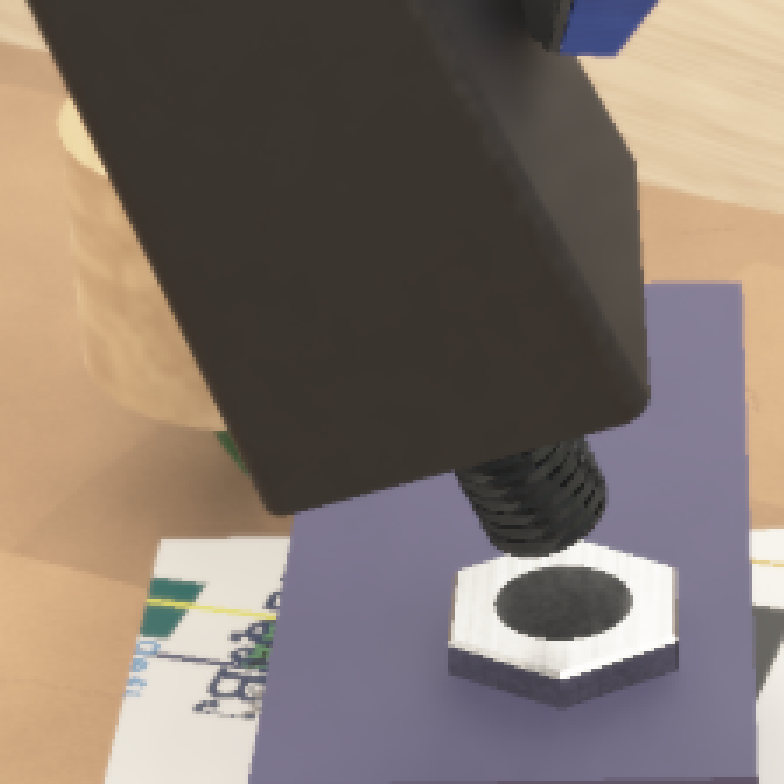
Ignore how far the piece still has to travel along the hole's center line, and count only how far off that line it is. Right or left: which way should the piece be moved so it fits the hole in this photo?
right
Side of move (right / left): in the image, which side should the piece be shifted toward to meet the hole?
Right
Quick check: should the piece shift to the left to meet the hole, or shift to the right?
It should shift to the right.
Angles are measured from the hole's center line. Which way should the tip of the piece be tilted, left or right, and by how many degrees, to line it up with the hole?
Left, 18 degrees
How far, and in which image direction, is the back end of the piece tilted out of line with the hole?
18° to the left
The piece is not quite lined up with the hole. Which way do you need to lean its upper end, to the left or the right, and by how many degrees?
To the right, 18°
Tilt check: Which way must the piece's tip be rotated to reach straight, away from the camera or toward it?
The tip must be rotated 14° toward the camera.
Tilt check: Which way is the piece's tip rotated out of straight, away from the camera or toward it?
The tip is rotated 14° away from the camera.
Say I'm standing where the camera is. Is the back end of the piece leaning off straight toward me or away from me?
Toward
